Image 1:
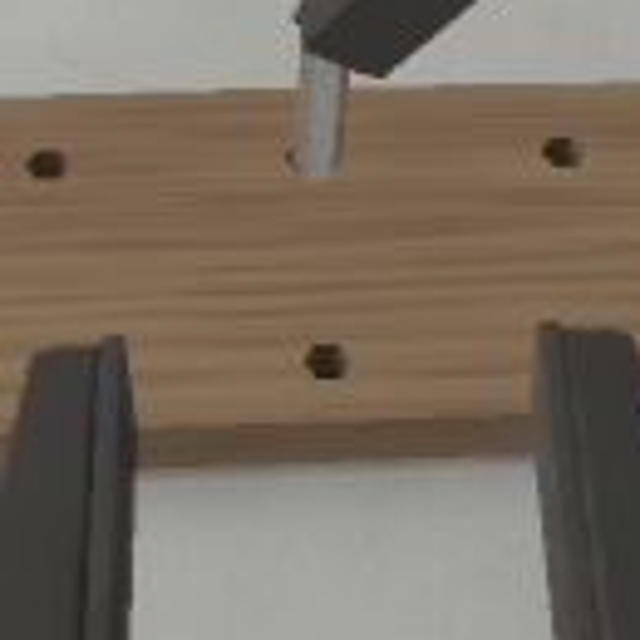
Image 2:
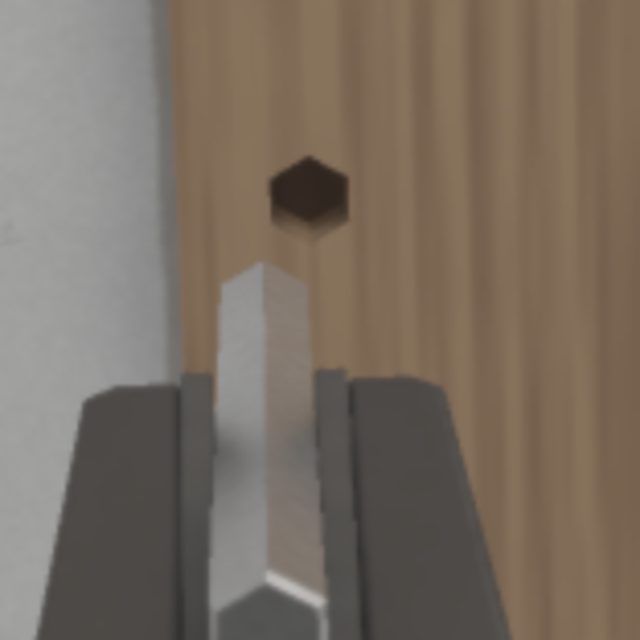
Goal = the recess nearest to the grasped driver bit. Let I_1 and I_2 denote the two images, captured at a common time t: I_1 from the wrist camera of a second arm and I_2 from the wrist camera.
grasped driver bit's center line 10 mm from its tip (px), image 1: [323, 88]
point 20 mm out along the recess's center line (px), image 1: [338, 236]
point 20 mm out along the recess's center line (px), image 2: [319, 291]
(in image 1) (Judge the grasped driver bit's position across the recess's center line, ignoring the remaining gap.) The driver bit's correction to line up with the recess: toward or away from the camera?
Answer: Away
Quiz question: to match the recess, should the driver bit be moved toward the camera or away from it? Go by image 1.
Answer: Away from it
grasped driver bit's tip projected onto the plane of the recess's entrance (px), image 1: [301, 384]
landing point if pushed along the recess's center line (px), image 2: [258, 150]
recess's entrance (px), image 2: [309, 200]
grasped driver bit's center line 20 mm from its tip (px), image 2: [266, 443]
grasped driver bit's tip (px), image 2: [264, 306]
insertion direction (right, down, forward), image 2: [-0.04, -0.30, 0.95]
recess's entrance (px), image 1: [327, 361]
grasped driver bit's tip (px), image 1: [316, 165]
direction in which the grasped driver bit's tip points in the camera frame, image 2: [-0.03, -0.31, 0.95]
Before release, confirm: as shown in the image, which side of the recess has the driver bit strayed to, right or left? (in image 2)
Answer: Left
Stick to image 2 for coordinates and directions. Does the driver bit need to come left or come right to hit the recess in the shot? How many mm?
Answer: Right, 2.8 mm
